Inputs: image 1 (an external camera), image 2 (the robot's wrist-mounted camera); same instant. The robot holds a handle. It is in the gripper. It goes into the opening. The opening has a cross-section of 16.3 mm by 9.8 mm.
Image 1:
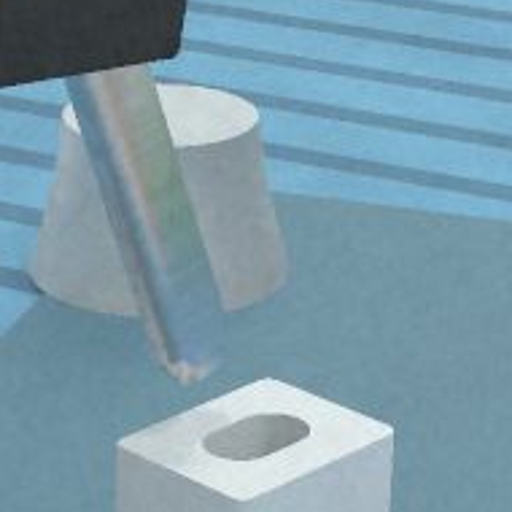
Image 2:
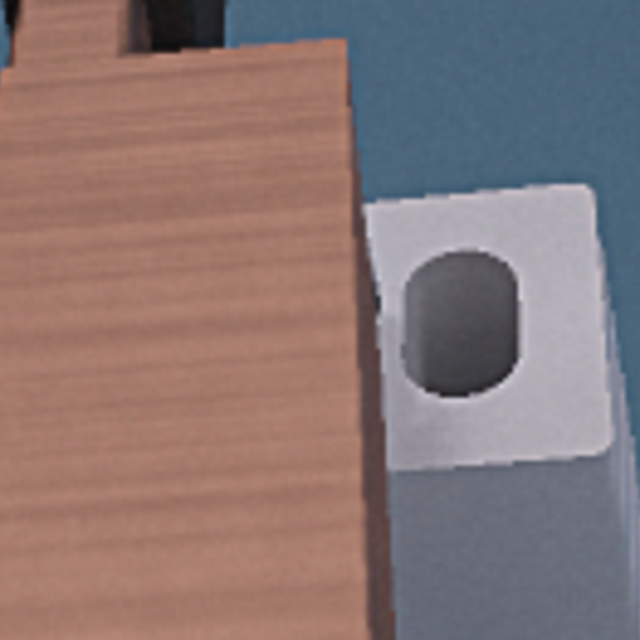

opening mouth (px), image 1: (256, 436)
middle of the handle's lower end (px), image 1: (201, 372)
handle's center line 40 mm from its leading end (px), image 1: (109, 82)
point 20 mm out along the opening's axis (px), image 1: (260, 295)
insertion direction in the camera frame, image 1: [0.00, 0.89, 0.45]
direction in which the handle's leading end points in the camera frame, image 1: [0.30, 0.90, 0.32]
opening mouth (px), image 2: (460, 321)
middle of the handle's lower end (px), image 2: (356, 292)
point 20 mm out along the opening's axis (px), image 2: (423, 146)
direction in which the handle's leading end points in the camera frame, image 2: [0.47, 0.66, 0.59]
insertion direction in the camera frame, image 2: [0.18, 0.81, 0.56]
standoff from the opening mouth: 7.7 mm
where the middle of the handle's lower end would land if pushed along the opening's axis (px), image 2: (372, 356)
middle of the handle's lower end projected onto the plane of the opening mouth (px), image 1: (200, 425)
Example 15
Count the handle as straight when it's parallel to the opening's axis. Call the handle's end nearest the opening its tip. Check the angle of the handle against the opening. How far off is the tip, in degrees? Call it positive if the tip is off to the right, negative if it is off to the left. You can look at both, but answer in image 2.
+18°
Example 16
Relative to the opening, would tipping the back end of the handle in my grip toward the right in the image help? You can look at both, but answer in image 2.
Yes
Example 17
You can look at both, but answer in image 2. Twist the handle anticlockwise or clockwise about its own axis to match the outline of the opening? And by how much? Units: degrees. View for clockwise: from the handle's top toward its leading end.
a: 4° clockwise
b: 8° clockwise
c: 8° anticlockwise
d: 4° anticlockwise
b
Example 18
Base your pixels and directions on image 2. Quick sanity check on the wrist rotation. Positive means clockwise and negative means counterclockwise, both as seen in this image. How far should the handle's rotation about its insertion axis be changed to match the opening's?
8°
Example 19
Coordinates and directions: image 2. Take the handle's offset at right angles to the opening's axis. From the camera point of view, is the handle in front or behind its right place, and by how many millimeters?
In front, 1.7 mm
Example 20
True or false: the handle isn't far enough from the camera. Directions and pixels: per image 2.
True
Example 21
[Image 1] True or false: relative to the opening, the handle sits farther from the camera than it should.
True
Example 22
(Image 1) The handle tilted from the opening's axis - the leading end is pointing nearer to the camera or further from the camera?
nearer
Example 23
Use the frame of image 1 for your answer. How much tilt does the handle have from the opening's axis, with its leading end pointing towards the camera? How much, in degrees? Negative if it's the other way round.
6
